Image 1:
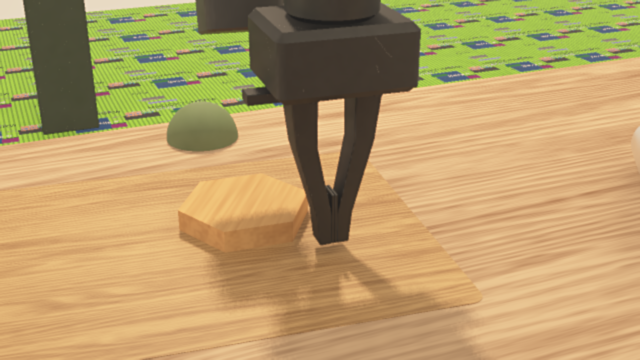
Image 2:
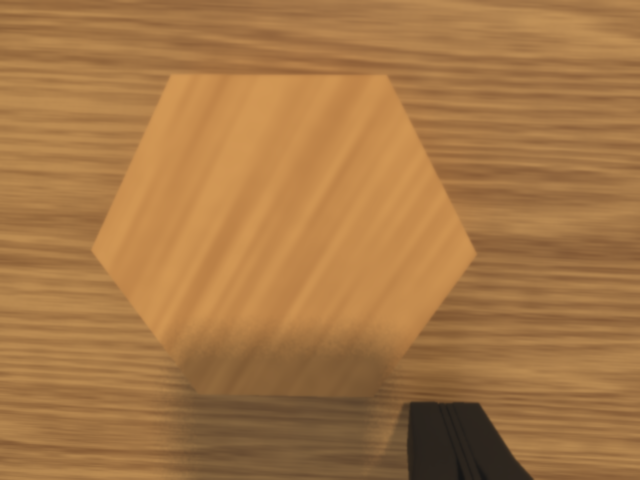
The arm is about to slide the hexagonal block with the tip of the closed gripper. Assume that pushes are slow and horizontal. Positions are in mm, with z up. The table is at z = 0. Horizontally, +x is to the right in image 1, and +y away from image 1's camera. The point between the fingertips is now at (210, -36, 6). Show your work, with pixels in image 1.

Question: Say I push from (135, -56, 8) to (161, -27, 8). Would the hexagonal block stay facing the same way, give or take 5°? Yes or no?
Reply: Center of mass: (244, 210)
Path: (194, 251) to (245, 225)
Looking along the push, its line passes 17 mm right of the center of mass.
Pushing on the right turns it counterclockwise.
Answer: No
